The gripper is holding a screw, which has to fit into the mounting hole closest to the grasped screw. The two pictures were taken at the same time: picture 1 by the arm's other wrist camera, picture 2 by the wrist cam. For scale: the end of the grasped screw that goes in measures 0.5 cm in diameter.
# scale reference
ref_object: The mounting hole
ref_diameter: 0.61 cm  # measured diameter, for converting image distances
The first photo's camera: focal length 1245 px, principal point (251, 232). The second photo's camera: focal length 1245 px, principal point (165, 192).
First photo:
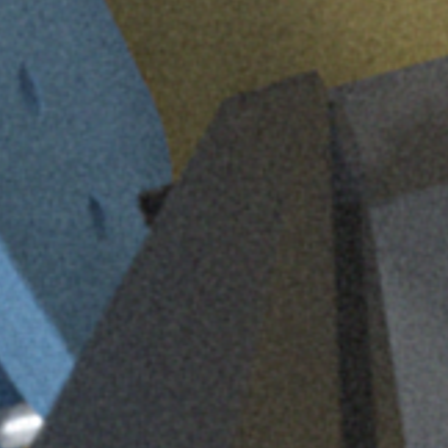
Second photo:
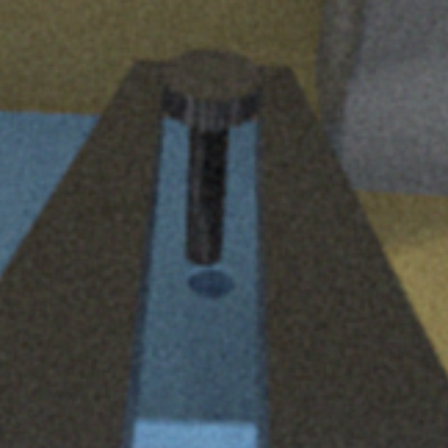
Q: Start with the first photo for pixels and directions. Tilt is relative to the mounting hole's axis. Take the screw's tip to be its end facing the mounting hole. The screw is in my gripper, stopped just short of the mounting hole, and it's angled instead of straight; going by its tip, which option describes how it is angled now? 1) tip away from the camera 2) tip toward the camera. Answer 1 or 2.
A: 1
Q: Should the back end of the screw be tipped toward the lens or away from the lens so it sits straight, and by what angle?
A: Away from the lens, 2°
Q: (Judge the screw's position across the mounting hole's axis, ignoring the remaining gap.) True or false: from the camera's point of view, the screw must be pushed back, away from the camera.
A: True
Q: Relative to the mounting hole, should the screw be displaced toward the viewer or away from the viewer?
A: Away from the viewer
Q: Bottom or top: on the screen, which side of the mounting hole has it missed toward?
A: bottom
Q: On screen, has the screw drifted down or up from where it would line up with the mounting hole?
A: Down
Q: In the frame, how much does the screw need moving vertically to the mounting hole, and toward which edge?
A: 1 mm, toward the top edge
